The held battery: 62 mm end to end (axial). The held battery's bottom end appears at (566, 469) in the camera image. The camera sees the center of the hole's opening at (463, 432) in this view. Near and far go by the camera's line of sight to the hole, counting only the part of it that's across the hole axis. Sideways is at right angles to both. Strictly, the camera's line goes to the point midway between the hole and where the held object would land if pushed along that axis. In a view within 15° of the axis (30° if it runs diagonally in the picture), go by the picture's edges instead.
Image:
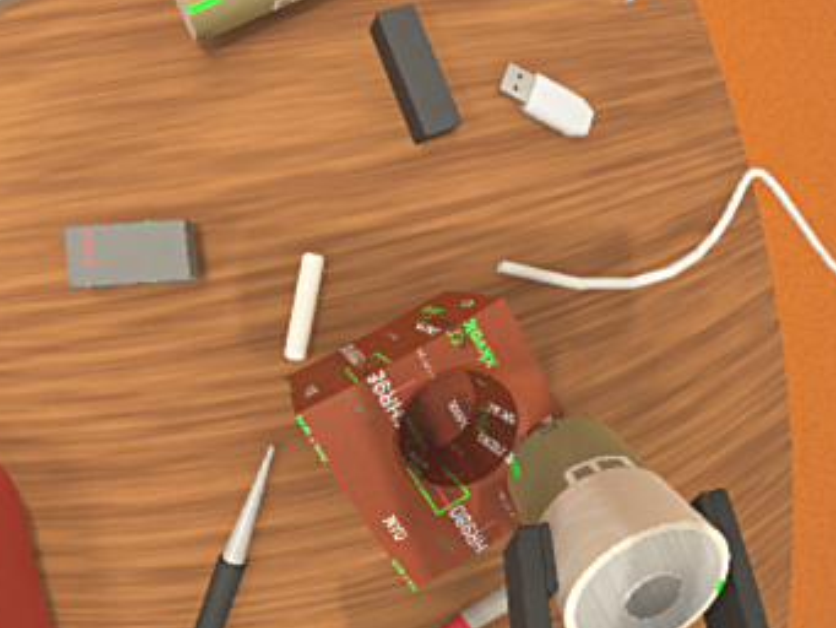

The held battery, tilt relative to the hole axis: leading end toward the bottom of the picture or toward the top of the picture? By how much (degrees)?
13° up
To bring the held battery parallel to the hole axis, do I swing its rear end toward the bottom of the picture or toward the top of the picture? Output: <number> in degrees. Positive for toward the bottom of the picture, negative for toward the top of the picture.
-13
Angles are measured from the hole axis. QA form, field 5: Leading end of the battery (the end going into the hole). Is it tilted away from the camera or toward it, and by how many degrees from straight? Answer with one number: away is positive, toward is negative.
8°
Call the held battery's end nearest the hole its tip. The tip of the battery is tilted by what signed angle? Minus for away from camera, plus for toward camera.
-8°
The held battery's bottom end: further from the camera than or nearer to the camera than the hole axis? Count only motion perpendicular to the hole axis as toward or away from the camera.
further
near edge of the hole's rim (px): (414, 399)
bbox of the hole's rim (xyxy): [400, 372, 521, 489]
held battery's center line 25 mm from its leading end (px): (594, 510)
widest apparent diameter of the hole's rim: 128 px
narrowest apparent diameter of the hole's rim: 111 px
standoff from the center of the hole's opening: 6.6 mm
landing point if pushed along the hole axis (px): (554, 462)
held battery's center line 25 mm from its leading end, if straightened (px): (618, 497)
